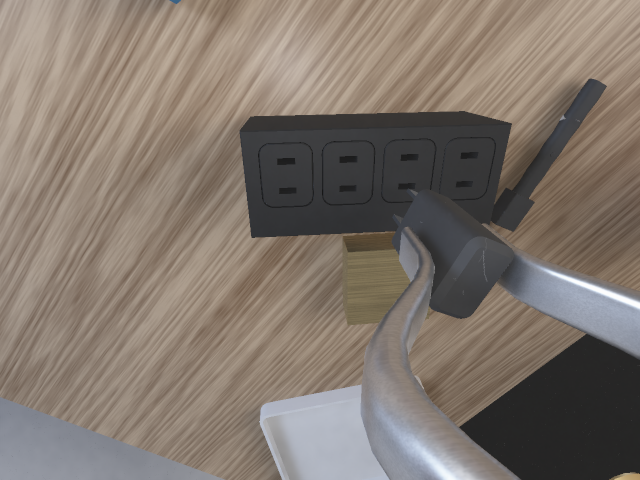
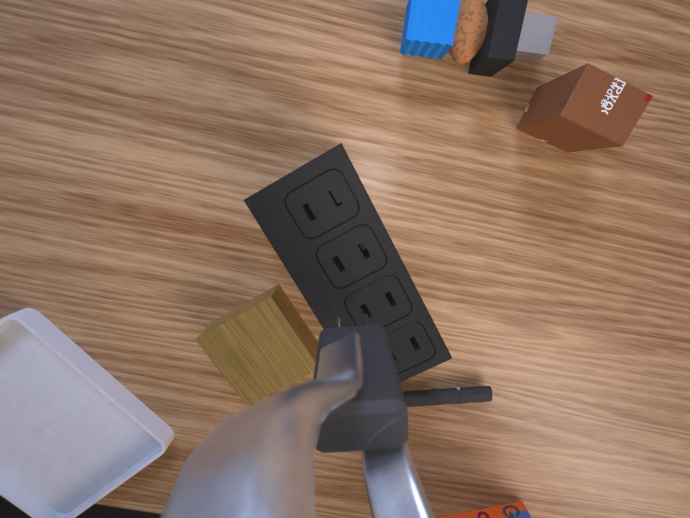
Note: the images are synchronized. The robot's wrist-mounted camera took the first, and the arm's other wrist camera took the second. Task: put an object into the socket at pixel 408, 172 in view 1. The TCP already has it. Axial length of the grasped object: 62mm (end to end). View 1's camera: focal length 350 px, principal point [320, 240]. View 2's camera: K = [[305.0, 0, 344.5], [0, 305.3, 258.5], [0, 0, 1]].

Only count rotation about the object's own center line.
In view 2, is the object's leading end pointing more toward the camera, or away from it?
Away
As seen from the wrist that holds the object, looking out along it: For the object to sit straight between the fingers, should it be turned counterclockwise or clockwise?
Counterclockwise
